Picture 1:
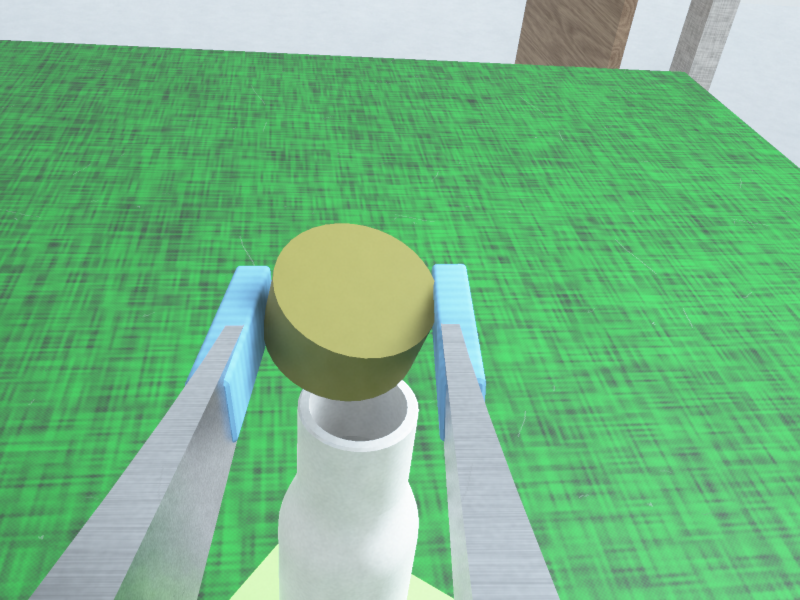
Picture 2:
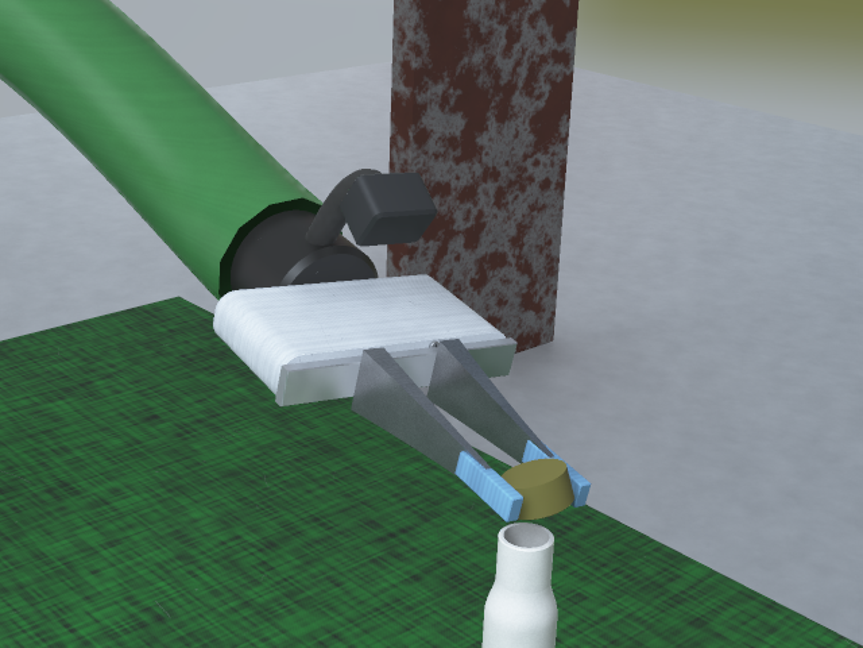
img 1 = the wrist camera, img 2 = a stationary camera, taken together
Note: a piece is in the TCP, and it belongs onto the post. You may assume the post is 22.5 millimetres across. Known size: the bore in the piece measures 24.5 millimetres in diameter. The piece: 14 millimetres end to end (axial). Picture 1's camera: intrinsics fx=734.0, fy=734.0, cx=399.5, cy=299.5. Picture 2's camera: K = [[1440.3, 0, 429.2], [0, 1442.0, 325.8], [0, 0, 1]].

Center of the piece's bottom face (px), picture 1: (340, 333)
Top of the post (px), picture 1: (358, 403)
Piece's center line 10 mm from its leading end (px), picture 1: (352, 300)
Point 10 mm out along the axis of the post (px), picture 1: (361, 364)
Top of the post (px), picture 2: (526, 536)
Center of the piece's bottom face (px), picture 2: (540, 504)
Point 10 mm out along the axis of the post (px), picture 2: (527, 514)
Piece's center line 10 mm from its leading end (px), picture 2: (535, 481)
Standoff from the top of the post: 14.4 mm
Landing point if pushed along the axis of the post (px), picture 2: (538, 536)
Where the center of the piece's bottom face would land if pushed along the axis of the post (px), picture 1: (337, 392)

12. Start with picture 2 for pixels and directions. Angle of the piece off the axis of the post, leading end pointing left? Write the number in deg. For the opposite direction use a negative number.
-17

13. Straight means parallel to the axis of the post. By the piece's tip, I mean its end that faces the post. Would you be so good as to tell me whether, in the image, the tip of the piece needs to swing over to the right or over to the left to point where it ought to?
It needs to swing 17° over to the left.

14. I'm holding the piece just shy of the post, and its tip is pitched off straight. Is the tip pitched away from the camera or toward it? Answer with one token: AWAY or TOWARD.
TOWARD

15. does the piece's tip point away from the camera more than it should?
no
